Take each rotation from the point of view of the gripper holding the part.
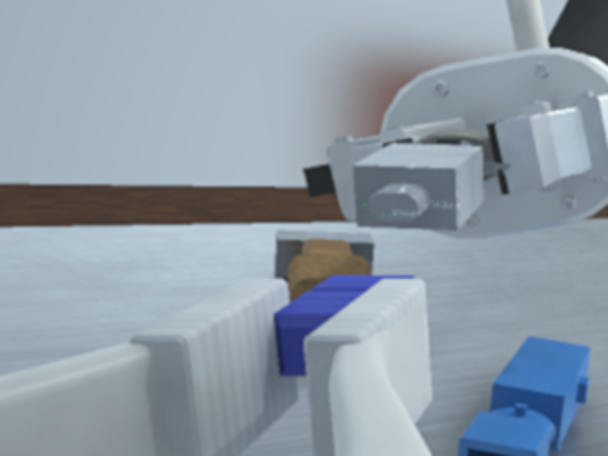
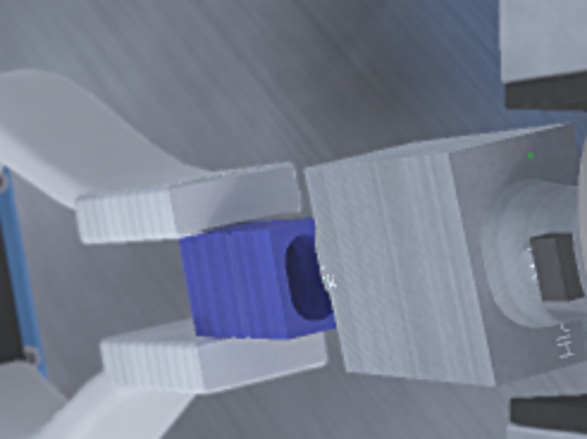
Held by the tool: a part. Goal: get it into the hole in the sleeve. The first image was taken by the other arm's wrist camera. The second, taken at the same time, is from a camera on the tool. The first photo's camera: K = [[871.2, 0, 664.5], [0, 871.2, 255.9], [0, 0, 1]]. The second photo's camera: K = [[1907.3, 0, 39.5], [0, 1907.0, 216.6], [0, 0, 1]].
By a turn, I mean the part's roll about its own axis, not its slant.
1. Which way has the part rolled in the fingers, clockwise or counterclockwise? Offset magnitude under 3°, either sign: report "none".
Counterclockwise
